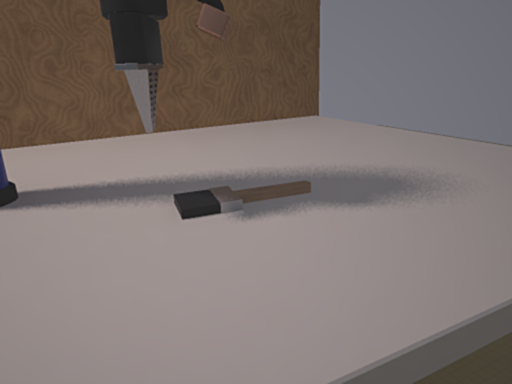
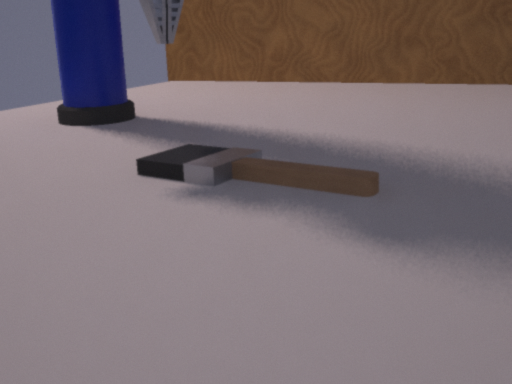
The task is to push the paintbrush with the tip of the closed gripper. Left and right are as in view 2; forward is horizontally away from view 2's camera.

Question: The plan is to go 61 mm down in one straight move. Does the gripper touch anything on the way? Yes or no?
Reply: No
